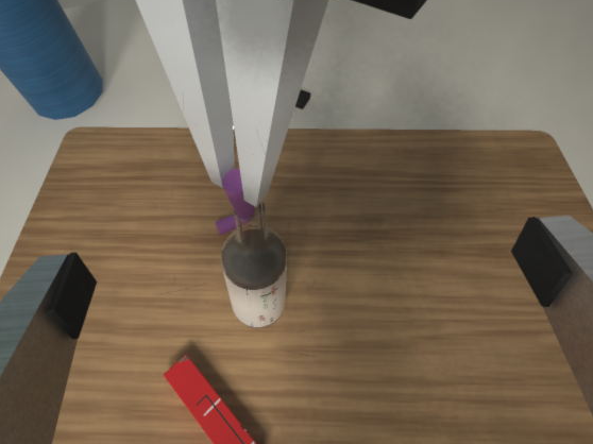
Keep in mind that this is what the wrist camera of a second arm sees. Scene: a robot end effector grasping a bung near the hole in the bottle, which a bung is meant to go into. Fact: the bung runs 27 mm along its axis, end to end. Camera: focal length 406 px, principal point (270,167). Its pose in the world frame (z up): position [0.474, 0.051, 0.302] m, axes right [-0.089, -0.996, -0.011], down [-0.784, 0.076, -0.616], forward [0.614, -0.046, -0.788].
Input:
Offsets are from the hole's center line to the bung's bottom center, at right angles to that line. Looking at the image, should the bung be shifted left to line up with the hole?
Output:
No
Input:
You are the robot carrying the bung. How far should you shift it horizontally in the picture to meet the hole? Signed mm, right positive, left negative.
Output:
+2 mm
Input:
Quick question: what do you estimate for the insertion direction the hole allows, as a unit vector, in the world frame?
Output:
[0.00, 0.00, -1.00]
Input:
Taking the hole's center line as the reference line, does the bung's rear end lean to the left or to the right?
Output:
Left
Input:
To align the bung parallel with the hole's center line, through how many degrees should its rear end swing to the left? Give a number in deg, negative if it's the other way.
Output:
-6
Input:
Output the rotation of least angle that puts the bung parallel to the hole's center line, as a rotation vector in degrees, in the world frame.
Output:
[6, 3, 0]
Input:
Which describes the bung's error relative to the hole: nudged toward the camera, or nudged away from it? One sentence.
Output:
It's nudged toward the camera.
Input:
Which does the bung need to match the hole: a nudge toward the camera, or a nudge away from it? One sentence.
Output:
It needs a nudge away from the camera.
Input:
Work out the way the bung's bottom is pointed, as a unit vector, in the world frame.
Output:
[0.05, -0.10, -0.99]
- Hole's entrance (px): (249,207)
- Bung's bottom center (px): (245,210)
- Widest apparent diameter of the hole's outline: 24 px
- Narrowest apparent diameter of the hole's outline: 20 px
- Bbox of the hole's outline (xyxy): [237, 197, 261, 217]
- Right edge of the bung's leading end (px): (254,208)
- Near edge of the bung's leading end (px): (246,218)
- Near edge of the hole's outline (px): (250,217)
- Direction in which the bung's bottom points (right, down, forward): [0.10, 0.56, 0.82]
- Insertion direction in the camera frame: [0.01, 0.62, 0.79]
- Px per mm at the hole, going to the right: 2.0
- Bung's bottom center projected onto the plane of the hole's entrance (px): (245,212)
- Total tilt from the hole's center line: 6°
